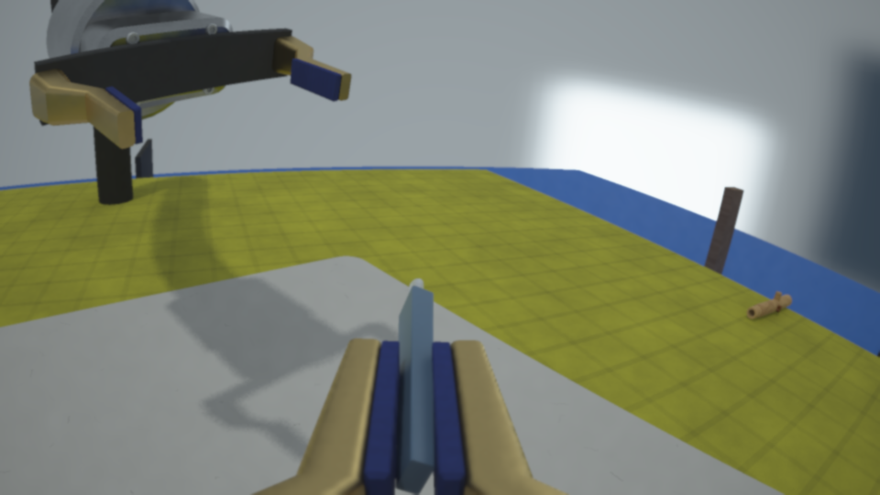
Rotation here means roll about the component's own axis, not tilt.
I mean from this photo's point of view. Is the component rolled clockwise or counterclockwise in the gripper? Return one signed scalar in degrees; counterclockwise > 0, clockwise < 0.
-22

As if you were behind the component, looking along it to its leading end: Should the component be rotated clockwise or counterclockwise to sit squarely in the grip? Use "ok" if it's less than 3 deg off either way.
Counterclockwise

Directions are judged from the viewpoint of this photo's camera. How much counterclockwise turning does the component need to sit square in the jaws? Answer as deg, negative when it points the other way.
+22

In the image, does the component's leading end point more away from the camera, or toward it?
Away

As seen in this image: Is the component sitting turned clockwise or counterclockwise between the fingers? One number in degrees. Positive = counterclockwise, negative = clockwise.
-22
